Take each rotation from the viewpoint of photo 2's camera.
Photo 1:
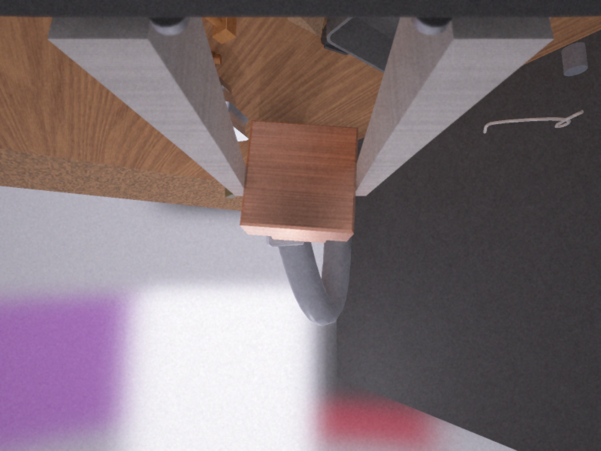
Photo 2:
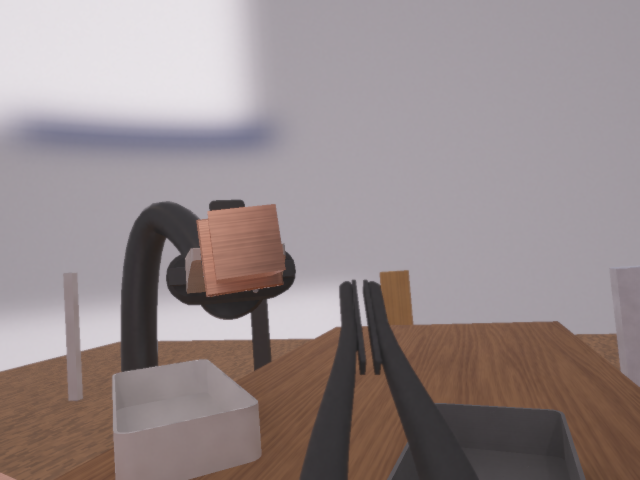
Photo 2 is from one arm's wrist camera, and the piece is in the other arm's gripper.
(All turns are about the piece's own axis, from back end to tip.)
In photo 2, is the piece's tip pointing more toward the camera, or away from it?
toward
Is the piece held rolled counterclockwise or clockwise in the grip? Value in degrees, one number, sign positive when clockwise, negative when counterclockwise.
-4
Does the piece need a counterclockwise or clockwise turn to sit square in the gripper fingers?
clockwise
